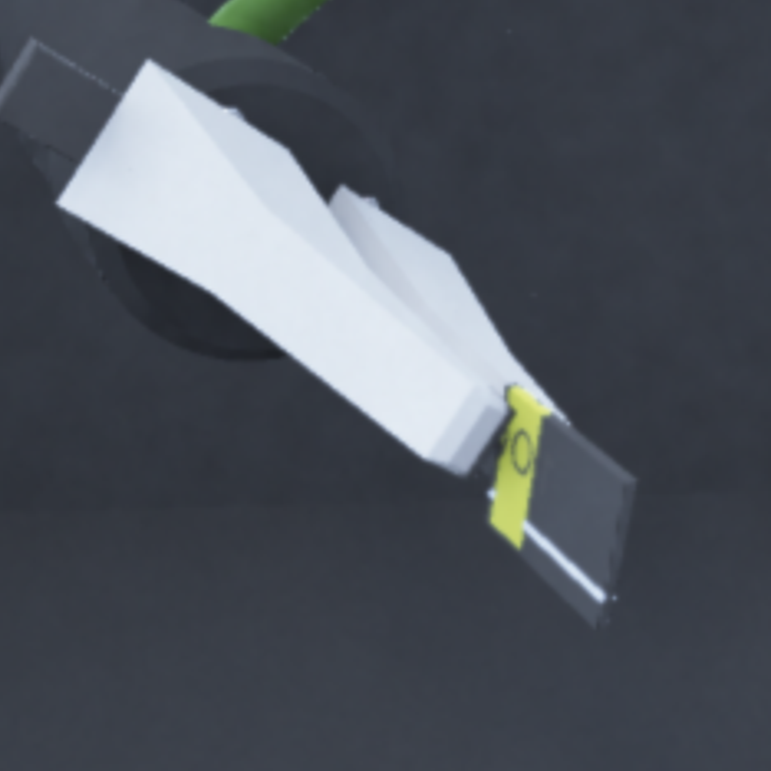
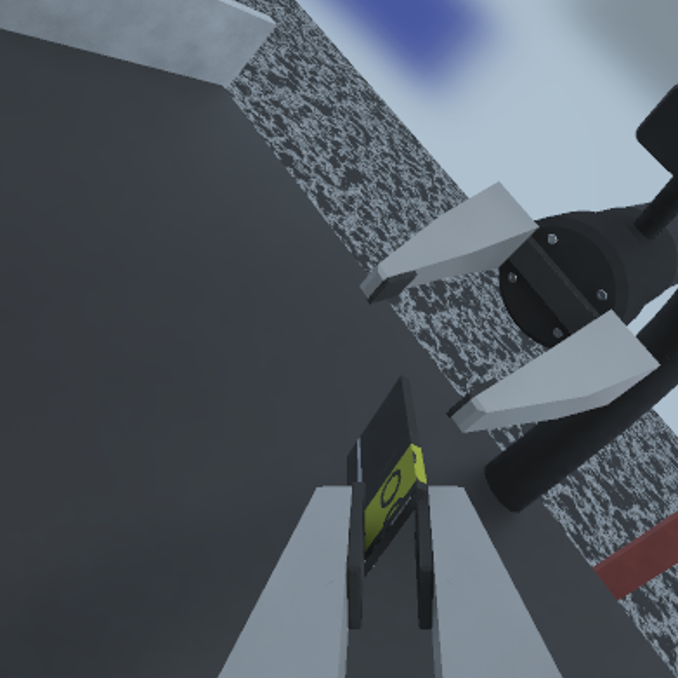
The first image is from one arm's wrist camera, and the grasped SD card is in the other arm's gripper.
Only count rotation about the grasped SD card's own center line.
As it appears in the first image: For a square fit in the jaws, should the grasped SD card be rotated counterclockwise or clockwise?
Clockwise
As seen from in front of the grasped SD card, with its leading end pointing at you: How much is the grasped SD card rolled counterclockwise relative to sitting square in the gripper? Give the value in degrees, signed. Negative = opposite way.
+30
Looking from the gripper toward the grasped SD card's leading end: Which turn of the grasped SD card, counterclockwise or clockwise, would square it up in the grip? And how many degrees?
Counterclockwise, 30°
